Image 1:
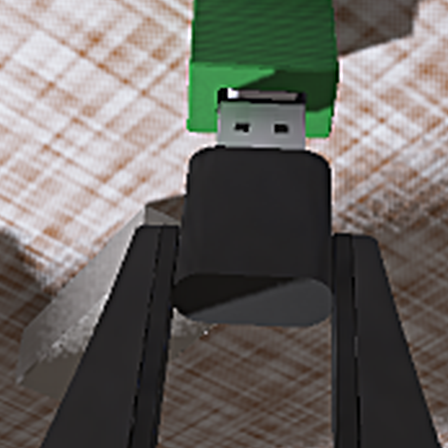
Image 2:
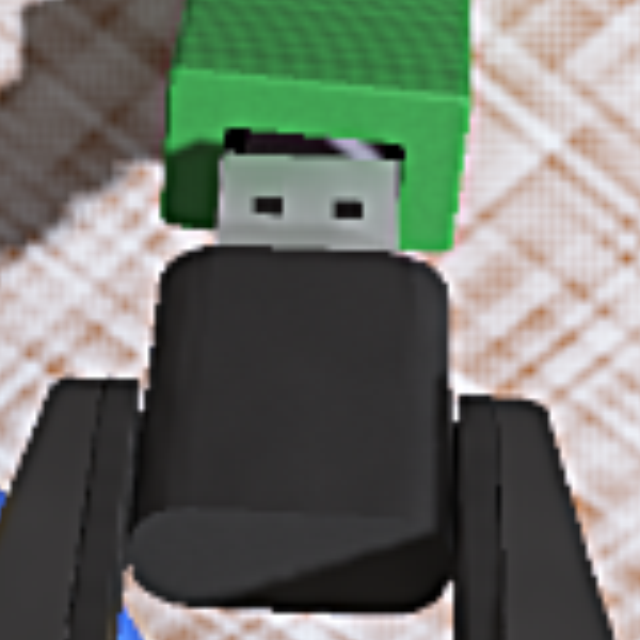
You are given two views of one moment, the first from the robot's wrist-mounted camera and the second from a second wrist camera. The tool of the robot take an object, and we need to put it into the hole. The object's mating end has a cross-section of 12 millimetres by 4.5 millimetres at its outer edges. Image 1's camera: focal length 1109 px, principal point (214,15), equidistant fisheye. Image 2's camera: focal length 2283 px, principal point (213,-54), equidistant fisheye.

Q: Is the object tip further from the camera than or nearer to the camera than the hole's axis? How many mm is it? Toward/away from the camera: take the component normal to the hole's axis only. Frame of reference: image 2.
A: 0.2 mm nearer
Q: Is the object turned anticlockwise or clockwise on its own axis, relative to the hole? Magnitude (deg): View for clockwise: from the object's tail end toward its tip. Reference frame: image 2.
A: 2° anticlockwise
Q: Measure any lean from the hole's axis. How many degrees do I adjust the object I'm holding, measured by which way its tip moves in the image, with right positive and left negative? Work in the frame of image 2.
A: 3°
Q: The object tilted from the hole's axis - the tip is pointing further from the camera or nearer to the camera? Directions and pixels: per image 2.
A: Nearer
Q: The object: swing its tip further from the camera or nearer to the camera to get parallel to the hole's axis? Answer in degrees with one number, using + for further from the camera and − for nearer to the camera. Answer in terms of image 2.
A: 5
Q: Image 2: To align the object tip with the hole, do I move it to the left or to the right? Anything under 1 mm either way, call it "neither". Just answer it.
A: neither
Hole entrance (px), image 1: (261,103)
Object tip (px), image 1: (262,115)
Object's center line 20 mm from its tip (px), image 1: (257,212)
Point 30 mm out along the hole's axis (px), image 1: (263,268)
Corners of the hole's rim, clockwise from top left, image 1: (218,87), (307,92), (304,118), (216,114)
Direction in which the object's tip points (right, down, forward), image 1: [0.06, -0.54, 0.84]
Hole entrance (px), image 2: (312,166)
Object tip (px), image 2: (309,180)
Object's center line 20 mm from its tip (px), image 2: (299,381)
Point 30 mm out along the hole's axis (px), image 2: (278,447)
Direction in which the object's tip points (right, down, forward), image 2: [0.06, -0.54, 0.84]
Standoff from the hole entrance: 2.1 mm
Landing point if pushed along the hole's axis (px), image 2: (311,163)
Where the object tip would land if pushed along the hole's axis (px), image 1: (262,104)
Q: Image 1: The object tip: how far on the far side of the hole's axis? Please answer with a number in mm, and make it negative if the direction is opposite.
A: 0.3
